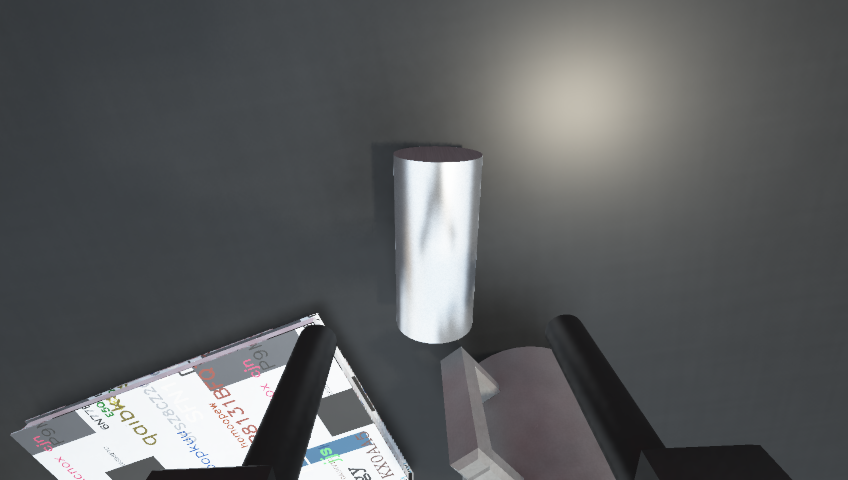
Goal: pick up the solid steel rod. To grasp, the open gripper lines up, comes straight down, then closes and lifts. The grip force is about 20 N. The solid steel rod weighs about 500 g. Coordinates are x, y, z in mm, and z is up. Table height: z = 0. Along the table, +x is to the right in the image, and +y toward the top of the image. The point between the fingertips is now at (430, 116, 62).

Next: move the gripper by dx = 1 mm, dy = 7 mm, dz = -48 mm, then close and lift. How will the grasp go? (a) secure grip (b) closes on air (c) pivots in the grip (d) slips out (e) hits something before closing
a

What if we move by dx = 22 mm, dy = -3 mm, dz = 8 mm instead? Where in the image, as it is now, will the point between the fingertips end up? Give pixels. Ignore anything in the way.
(516, 355)

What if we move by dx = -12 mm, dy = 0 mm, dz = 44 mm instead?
(395, 453)

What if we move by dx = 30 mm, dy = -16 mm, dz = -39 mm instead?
(505, 308)

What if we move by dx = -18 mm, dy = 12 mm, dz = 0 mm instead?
(383, 301)
